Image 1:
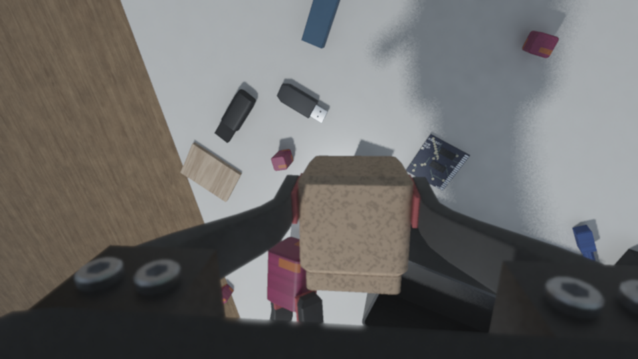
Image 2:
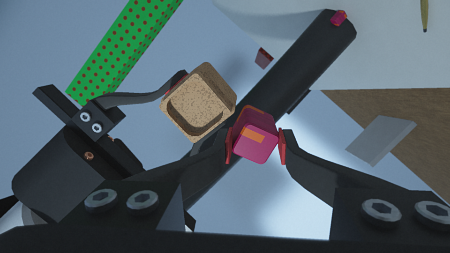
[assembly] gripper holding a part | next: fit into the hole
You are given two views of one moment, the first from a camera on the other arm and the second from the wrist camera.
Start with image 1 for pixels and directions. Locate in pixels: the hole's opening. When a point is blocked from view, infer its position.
[353, 267]

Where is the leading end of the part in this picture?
[294, 247]

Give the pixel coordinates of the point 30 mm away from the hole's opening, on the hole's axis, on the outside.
[351, 353]

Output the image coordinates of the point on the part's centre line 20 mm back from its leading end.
[292, 297]

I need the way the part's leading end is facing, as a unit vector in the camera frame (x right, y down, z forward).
[0.06, -0.96, -0.27]

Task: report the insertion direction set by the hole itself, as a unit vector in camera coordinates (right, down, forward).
[-0.01, -0.96, -0.27]

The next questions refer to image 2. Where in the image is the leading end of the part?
[252, 122]

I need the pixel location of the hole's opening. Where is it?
[194, 110]

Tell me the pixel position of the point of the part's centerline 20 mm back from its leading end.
[255, 145]

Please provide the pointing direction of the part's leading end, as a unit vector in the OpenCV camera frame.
[0.04, -0.42, 0.91]

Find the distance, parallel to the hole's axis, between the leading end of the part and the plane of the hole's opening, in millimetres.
2.7 mm

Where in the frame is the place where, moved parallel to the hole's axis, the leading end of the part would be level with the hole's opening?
[252, 120]

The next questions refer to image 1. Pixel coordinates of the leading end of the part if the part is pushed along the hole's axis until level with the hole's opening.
[294, 240]

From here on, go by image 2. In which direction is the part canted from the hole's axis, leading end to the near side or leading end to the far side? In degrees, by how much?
near side, 3 deg

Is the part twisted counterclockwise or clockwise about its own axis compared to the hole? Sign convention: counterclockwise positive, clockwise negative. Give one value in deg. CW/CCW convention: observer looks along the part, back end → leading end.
+24

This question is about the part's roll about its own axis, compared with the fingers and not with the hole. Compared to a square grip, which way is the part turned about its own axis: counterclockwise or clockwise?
clockwise

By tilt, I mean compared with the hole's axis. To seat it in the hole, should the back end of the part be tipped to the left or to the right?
left

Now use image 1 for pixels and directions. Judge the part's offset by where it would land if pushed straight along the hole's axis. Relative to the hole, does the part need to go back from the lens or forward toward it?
Forward toward the lens, 19.0 mm.

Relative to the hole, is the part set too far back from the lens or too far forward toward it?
Too far back from the lens, 19.0 mm.
